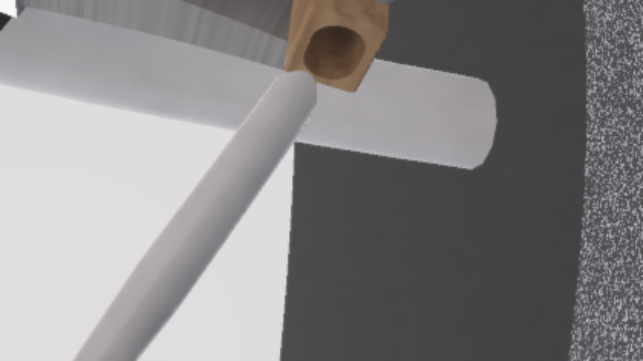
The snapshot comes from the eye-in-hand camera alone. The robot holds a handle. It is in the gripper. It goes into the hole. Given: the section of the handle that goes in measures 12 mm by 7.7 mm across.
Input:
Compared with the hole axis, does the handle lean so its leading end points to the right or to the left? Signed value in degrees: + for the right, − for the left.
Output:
20
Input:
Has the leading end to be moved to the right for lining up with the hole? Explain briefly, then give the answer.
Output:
Leading end at (302, 86), hole at (334, 53)
Gap along the axis ≈ 6.7 mm
Pushed straight in, it lands at (305, 56)
Its miss has a component of 28.2 px to the left
Scale that way ≈ 5.99 px/mm
Offset = 28.2 / 5.99 = 4.7 mm
Answer: yes
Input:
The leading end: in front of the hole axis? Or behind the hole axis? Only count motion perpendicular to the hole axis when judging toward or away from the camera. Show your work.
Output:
Leading end at (302, 86), hole at (334, 53)
Gap along the axis ≈ 6.7 mm
Pushed straight in, it lands at (305, 56)
Its miss has a component of 7.2 px away from the viewer
Scale that way ≈ 3.99 px/mm
Offset = 7.2 / 3.99 = 1.8 mm
Answer: behind
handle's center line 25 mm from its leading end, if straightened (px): (284, 215)
